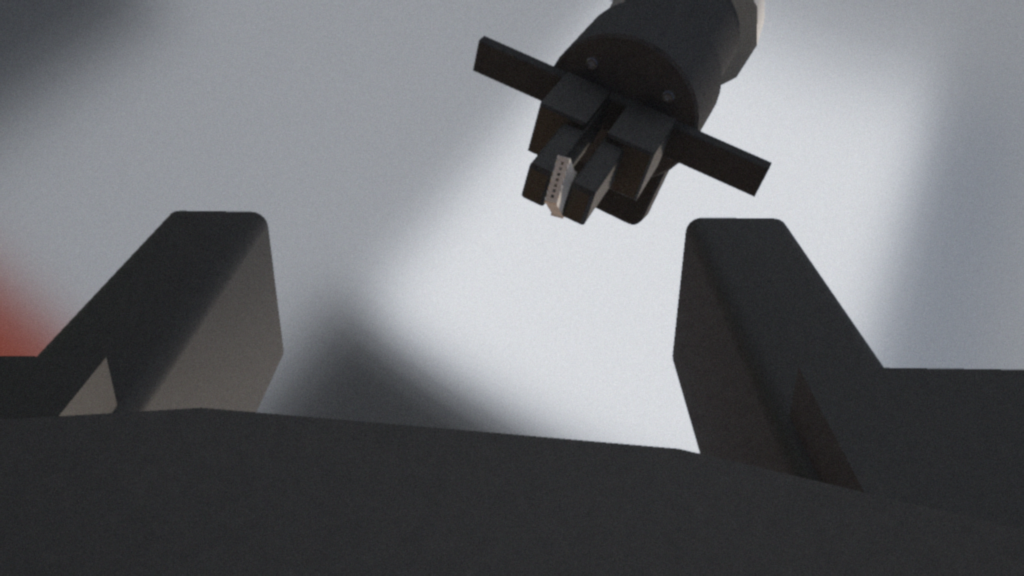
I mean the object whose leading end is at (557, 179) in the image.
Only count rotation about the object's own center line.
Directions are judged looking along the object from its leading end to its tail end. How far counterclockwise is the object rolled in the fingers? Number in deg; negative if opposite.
10
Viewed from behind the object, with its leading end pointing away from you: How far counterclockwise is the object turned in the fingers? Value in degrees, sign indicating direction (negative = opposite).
-10
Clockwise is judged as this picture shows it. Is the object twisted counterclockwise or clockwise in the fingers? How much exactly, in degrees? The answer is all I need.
10° counterclockwise
